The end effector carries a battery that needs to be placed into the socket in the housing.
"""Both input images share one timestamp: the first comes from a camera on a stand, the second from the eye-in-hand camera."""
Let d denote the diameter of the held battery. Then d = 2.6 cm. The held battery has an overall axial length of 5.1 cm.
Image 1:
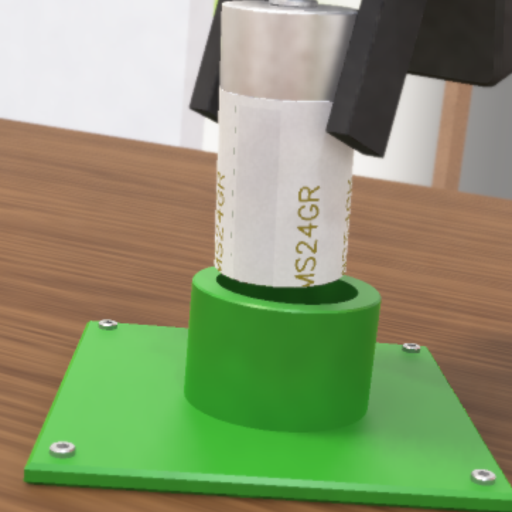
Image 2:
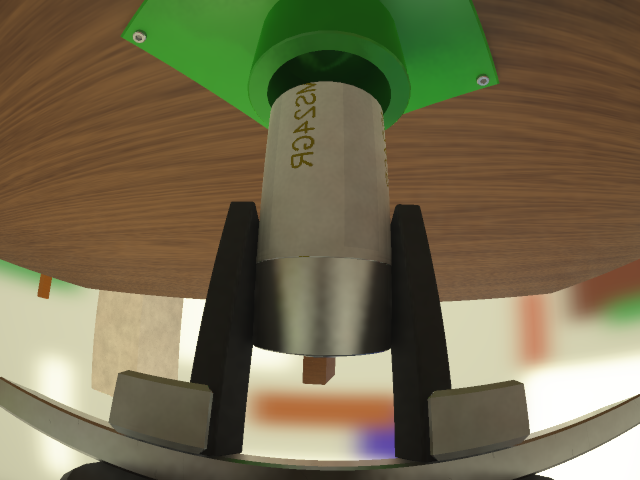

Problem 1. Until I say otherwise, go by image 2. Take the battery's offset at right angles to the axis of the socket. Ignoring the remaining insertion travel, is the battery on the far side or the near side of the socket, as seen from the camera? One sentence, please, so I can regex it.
It is on the far side.
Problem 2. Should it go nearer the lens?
Yes
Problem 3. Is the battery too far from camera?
Yes
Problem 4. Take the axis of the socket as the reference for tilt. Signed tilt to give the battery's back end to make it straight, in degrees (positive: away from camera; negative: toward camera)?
-5°
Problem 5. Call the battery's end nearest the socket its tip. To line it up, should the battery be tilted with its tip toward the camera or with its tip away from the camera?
Tilt it 5° with its tip away from the camera.
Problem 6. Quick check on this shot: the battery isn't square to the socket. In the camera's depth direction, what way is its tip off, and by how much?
Toward the camera, 5°
